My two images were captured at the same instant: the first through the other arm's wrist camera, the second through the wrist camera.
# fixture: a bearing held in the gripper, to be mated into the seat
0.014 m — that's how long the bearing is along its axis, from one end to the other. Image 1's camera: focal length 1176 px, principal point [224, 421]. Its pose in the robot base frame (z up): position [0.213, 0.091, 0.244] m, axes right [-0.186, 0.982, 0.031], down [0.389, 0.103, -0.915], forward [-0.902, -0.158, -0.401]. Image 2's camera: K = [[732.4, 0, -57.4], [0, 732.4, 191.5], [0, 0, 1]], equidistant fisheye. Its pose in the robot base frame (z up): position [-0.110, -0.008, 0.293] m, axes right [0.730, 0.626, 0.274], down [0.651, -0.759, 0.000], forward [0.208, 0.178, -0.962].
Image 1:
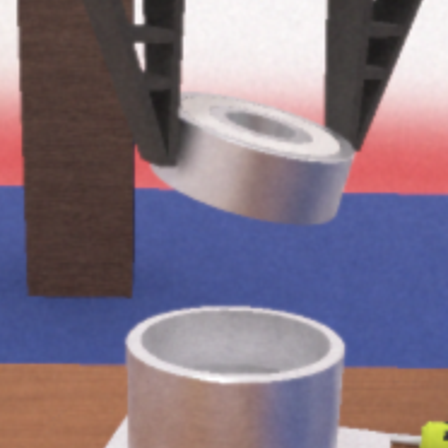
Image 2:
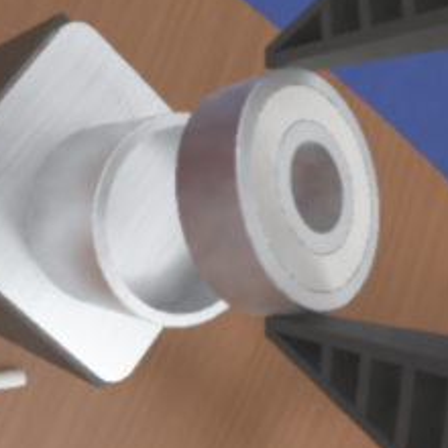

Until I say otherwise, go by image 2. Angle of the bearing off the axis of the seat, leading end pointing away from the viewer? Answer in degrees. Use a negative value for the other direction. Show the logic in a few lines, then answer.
Leading end at [257, 199]
10 mm back along its center line: [299, 190]
If it were straight, that would be at [293, 199]
The difference has a component of 6.7 px away from the viewer
At about 4.06 px/mm, that's 6.7 / 4.06 = 1.7 mm
Its rear end leans asin(1.7 / 10) = 10° that way, so its leading end points toward the viewer
=> -10
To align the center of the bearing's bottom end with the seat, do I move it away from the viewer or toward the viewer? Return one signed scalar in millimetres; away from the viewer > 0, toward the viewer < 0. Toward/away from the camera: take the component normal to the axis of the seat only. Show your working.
Image 2: leading end at [257, 199], seat at [188, 220]
Image 1: leading end at [243, 186], seat at [235, 340]
Let g be the gap along the axis, d the offset away from image 2's camera, and s the offset downward in image 2
s ≈ -4.7 mm
In image 2 it looks 12.7 mm out along the axis: 0.58 g + 0.82 d + 0.02 s = 12.7
In image 1 it looks 33.9 mm out along the axis: 0.94 g - 0.3 d - 0.16 s = 33.9
Solving: g = 32.8 mm, d = -7.6 mm
=> 7.6
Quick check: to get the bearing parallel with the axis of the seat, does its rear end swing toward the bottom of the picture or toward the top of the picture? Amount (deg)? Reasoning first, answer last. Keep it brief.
Leading end at [257, 199]
10 mm back along its center line: [299, 190]
If it were straight, that would be at [293, 199]
The difference has a component of 9.7 px toward the top of the picture
At about 5.82 px/mm, that's 9.7 / 5.82 = 1.7 mm
Its rear end leans asin(1.7 / 10) = 10° that way, so its leading end points toward the bottom of the picture
=> 10° down
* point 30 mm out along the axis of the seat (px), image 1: [240, 208]
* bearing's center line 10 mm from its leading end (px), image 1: [256, 142]
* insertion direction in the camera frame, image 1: [-0.03, 0.92, 0.40]
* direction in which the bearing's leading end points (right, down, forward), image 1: [-0.25, 0.86, 0.45]
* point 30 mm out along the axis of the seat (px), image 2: [275, 225]
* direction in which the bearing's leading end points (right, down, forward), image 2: [-0.43, 0.16, 0.89]
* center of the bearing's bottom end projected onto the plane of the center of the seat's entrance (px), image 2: [161, 198]
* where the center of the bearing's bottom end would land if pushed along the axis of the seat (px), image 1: [238, 327]
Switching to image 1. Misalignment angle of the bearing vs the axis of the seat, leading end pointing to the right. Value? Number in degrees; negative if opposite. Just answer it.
-13
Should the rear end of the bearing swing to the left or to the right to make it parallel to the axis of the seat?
left
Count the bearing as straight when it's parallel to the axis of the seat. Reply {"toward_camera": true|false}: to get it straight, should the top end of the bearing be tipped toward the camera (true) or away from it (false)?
{"toward_camera": false}
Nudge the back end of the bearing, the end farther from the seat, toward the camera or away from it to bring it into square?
Away from it
